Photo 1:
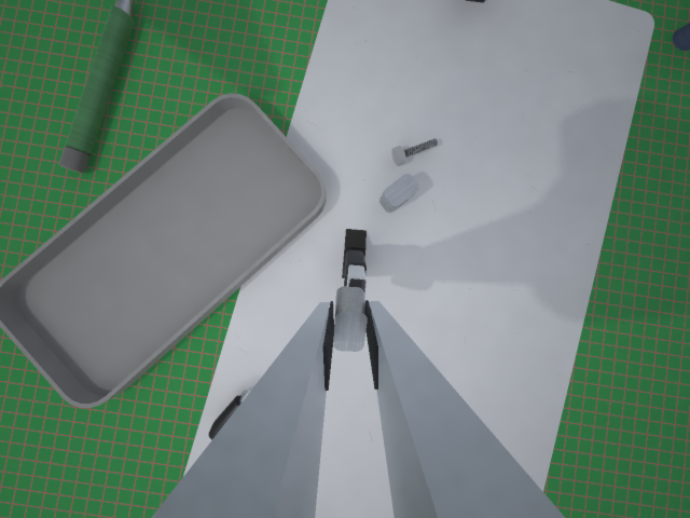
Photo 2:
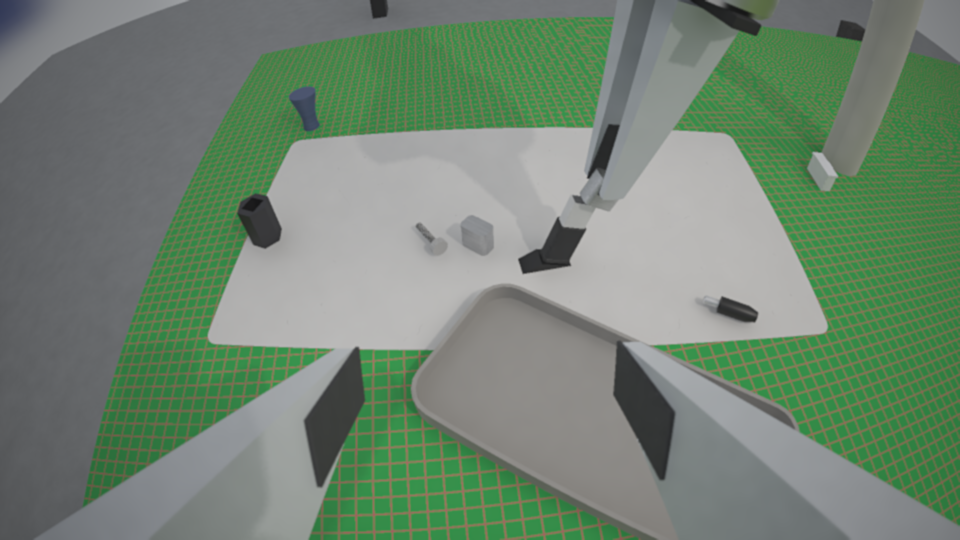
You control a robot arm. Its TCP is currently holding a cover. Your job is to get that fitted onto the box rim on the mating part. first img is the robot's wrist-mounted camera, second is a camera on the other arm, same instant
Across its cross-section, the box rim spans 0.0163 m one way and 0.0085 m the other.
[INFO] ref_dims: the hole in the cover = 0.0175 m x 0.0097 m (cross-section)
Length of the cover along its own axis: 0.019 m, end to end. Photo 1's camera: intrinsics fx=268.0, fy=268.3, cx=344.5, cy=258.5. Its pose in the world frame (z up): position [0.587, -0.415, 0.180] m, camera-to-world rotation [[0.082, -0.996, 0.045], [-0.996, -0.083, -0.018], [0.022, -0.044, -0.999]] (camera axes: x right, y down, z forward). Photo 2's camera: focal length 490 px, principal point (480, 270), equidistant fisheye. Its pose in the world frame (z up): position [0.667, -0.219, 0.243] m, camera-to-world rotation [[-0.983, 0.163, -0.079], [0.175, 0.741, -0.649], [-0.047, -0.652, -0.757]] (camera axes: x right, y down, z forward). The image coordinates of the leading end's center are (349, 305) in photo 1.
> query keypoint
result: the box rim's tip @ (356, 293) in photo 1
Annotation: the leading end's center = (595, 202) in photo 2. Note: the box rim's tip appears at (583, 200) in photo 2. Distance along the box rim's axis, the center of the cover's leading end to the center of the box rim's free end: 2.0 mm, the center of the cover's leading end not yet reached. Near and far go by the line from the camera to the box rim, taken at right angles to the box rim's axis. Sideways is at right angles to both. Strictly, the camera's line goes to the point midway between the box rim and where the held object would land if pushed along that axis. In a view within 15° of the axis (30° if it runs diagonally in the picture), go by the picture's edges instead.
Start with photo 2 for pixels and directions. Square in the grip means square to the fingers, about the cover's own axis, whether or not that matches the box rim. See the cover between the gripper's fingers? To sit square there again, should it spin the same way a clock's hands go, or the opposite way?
It should spin the opposite way to a clock's hands, by 5°.
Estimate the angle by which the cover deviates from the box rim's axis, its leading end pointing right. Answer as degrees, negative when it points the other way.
-7
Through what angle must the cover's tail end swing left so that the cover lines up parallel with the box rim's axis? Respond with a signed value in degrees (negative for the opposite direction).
7
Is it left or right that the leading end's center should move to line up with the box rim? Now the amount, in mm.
left, 6.4 mm
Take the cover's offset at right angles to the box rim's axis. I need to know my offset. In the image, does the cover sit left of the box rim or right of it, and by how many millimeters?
Right of it, 6.4 mm
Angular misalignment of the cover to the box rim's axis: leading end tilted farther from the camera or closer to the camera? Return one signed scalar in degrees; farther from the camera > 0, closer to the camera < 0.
-7
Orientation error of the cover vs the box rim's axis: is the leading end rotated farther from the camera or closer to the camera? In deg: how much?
closer, 7 degrees
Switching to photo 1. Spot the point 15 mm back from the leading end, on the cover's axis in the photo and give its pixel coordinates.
(349, 325)
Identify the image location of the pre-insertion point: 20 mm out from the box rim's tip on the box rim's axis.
(358, 312)
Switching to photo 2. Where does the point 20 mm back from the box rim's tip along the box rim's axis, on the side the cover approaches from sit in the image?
(597, 174)
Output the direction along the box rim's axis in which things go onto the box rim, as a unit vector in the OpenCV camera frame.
[-0.26, 0.67, 0.69]
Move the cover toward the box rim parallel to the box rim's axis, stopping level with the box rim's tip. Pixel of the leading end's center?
(593, 204)
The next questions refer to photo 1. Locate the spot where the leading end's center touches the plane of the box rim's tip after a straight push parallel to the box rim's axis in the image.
(349, 303)
